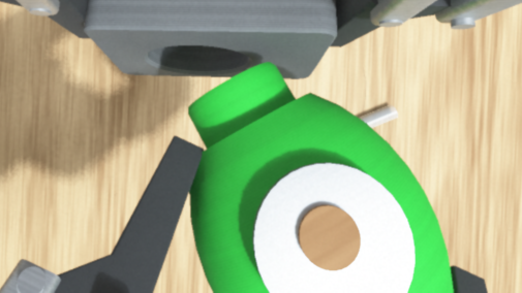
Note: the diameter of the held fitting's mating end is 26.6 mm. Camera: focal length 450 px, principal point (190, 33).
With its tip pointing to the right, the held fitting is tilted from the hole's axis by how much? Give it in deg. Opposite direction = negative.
-31
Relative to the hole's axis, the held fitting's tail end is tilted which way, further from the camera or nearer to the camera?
further
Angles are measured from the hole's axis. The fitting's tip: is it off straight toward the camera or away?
Toward, by 3°.
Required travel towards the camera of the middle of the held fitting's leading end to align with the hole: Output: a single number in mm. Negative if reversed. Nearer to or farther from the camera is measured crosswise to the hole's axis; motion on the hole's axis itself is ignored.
-11.3
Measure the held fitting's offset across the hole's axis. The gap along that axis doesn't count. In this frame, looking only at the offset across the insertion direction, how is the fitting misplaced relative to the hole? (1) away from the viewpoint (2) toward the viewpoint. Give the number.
2
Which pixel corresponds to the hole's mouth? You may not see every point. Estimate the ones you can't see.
(197, 61)
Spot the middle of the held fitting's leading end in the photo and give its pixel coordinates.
(229, 86)
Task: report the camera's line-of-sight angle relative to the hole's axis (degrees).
74°
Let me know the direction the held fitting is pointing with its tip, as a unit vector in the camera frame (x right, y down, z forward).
[-0.47, -0.84, 0.26]
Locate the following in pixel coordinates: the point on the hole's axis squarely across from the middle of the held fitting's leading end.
(196, 93)
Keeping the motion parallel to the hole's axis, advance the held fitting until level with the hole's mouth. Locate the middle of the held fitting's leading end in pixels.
(230, 51)
